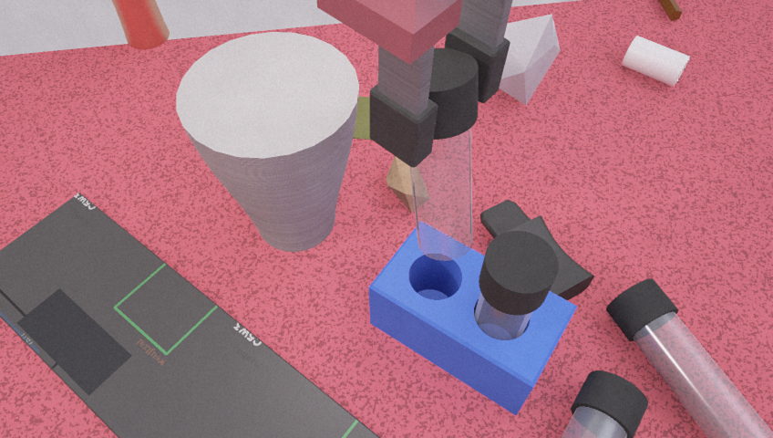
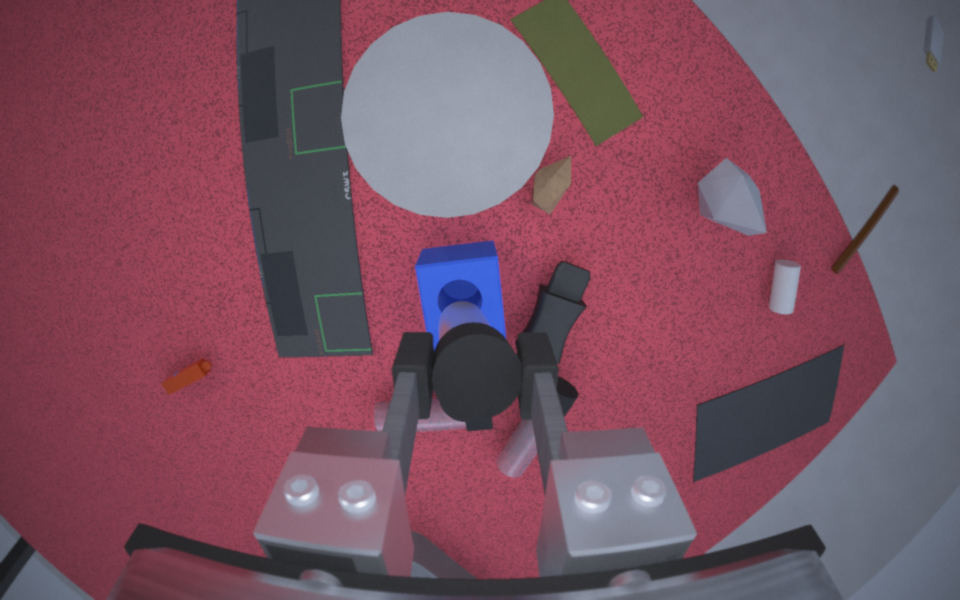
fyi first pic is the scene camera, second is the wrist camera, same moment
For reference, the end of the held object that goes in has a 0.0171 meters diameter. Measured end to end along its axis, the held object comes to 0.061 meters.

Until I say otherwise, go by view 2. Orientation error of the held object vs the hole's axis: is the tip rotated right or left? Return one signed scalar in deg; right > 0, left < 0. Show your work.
Tip at (462, 324)
50 mm back along its center line: (473, 364)
If it were straight, that would be at (460, 401)
The difference has a component of 12.1 px right
At about 3.96 px/mm, that's 12.1 / 3.96 = 3.1 mm
Its rear end leans asin(3.1 / 50) = 4° that way, so its tip points left
=> -4
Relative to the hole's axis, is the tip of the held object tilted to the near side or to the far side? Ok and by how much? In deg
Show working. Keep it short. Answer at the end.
If it were straight, the held object would be seen about 24° from end-on
It's seen about 12° from end-on
Its rear end leans 24 - 12 = 12° to the near side, so its tip points to the far side
=> 12 degrees to the far side
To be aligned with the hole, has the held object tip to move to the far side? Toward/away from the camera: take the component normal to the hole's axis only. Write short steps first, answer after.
View 2: tip at (462, 324), hole at (459, 301)
View 1: tip at (445, 242), hole at (435, 276)
Let g be the gap along the axis, d the offset away from view 2's camera, and s the offset to the right in view 2
s ≈ 1.2 mm
In view 2 it looks 8.3 mm out along the axis: 0.35 g + 0.94 d - 0.01 s = 8.3
In view 1 it looks 10.8 mm out along the axis: 0.5 g - 0.48 d + 0.72 s = 10.8
Solving: g = 20.9 mm, d = 1.1 mm
=> No
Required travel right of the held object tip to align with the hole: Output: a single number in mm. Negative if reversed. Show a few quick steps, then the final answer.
Tip at (462, 324), hole at (459, 301)
Gap along the axis ≈ 21.0 mm
Pushed straight in, it lands at (462, 303)
Its miss has a component of 3.0 px right
Scale that way ≈ 2.45 px/mm
Offset = 3.0 / 2.45 = 1.2 mm
=> -1.2
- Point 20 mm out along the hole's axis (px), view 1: (439, 244)
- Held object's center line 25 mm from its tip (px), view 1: (441, 181)
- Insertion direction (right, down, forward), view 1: [0.00, 0.57, 0.82]
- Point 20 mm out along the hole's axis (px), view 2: (458, 320)
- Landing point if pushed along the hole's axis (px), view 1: (440, 275)
